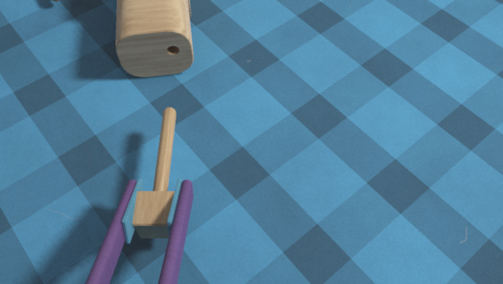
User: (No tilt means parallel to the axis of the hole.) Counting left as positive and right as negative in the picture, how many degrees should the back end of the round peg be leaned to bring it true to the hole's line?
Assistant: -8°

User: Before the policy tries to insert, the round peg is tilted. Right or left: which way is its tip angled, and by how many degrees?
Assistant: Right, 8 degrees

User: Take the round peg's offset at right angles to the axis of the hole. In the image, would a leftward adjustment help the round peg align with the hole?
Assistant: No

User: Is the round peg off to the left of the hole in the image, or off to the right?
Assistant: It's off to the left.

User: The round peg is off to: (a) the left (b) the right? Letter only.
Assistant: a
